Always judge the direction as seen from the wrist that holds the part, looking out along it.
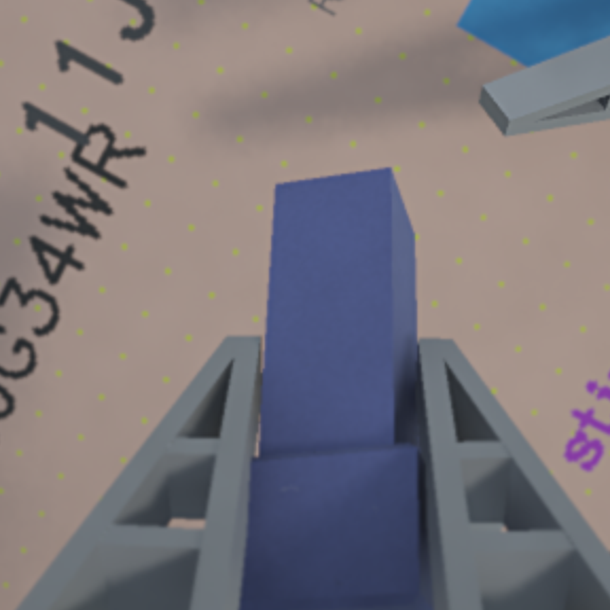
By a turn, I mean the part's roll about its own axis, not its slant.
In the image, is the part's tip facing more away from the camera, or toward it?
Away
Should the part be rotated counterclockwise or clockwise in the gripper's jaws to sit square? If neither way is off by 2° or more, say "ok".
Clockwise
